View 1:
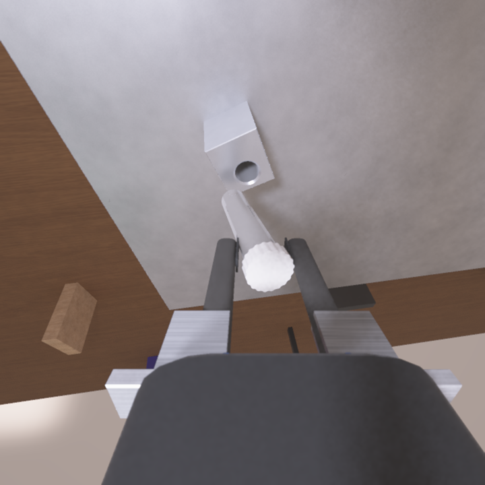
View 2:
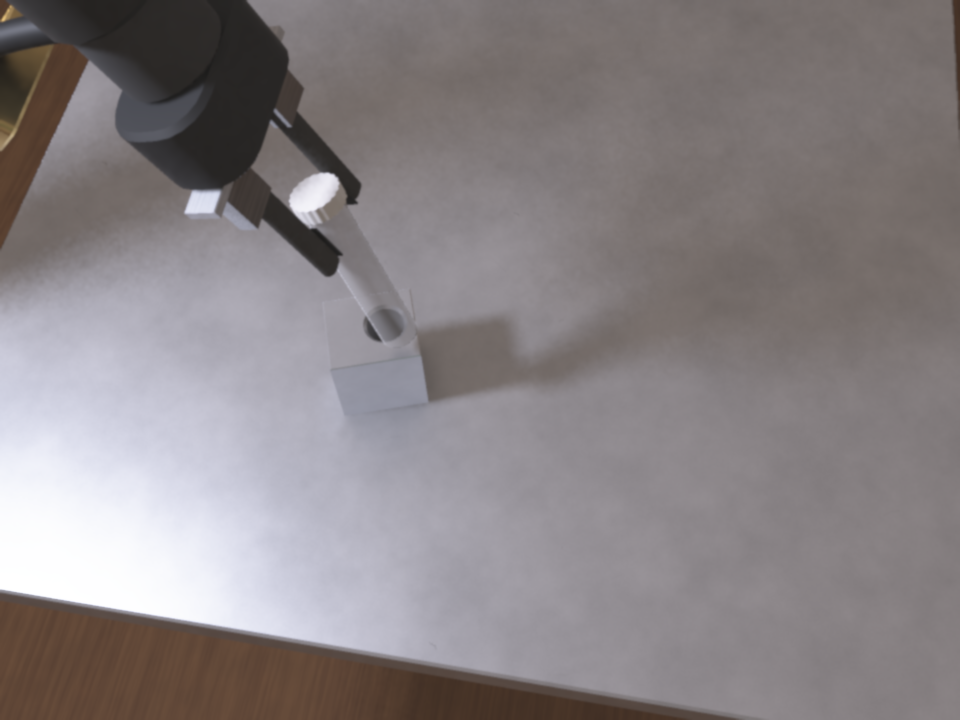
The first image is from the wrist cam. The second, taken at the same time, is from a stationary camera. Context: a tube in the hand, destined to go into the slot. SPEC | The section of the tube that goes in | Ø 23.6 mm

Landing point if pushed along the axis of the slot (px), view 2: (403, 350)
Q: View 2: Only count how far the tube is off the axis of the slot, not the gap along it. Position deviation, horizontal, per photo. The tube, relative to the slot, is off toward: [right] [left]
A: Right
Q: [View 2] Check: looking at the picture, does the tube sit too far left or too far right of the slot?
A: Too far right
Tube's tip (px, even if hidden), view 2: (400, 334)
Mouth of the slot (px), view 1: (247, 173)
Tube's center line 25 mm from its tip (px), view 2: (385, 308)
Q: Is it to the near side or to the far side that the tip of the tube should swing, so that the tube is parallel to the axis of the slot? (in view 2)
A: Far side
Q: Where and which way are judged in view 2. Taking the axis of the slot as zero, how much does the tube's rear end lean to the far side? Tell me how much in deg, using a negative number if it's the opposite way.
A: +13
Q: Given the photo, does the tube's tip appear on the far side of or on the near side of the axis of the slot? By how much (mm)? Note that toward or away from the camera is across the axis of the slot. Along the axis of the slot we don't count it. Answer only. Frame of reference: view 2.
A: Near side, 22.6 mm
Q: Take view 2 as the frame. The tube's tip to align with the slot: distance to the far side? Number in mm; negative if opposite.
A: +22.6
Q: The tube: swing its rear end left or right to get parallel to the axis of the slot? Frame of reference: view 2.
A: Right
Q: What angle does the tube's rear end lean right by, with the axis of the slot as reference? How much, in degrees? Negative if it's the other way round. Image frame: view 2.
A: -15
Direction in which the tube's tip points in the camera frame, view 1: [-0.22, -0.48, 0.85]
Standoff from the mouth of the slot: 21.2 mm
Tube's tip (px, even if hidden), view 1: (233, 200)
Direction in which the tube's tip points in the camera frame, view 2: [0.32, 0.59, 0.74]
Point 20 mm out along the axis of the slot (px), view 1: (249, 184)
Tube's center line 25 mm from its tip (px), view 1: (237, 209)
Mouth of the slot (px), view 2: (385, 323)
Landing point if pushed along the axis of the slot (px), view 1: (231, 188)
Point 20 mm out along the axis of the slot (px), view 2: (381, 307)
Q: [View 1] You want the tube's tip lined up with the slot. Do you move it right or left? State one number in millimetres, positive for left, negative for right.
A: -19.3
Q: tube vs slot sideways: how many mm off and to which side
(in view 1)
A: 19.3 mm, left
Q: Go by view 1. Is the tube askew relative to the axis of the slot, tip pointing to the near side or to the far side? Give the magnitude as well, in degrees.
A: Far side, 18°
